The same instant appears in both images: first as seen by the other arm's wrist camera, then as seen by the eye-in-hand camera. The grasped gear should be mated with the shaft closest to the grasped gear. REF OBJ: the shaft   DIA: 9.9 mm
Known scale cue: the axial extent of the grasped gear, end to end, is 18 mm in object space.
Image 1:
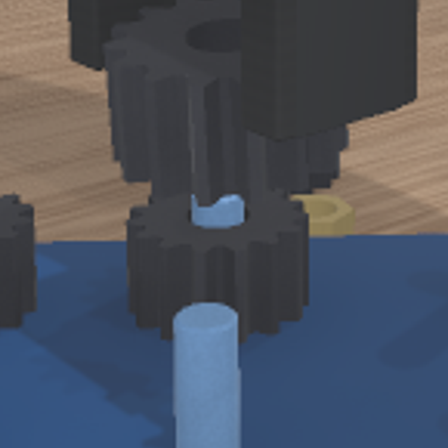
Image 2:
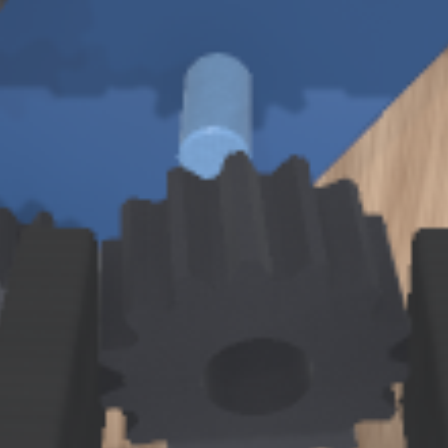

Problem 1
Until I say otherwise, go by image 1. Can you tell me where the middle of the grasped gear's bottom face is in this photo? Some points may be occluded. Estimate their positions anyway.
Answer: (231, 146)
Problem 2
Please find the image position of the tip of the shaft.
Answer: (205, 315)
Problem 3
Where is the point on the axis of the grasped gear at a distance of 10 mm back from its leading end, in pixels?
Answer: (228, 86)
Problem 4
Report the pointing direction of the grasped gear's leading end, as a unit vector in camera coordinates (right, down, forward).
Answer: [0.01, 0.94, 0.33]
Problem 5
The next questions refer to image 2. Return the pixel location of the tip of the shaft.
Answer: (214, 160)
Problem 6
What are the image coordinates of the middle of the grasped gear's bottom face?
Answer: (244, 267)
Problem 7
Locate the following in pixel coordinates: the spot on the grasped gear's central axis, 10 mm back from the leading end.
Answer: (251, 326)
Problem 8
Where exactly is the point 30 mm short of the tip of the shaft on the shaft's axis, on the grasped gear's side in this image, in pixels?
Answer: (207, 291)
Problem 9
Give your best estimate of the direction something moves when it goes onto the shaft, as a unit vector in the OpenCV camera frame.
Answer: [0.01, -0.41, 0.91]
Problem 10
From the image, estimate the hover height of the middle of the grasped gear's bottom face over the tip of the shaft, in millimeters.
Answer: 28 mm
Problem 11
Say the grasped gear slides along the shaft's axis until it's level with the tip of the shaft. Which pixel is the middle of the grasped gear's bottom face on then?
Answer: (246, 148)
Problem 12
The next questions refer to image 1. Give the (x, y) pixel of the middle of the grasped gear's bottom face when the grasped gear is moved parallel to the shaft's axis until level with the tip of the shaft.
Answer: (233, 320)
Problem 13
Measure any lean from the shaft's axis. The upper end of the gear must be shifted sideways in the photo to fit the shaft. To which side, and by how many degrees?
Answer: Right, 2.3°
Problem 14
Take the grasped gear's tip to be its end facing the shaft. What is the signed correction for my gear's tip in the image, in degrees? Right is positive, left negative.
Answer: -2.3°
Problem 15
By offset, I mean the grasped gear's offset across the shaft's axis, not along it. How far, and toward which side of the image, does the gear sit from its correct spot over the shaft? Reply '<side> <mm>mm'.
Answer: right 4mm
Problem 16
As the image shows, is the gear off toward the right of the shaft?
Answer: Yes
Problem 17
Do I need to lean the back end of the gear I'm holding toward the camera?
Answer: No.
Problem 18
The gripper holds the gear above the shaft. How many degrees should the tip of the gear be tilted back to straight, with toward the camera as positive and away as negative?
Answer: +8.0°
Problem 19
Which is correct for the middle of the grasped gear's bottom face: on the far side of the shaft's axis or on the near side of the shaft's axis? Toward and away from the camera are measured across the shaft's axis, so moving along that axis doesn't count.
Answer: Near side
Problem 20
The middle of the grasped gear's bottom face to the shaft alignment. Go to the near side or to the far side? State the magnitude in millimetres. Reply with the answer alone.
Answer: Far side, 2 mm
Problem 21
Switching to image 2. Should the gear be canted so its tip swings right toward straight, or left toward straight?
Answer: Right
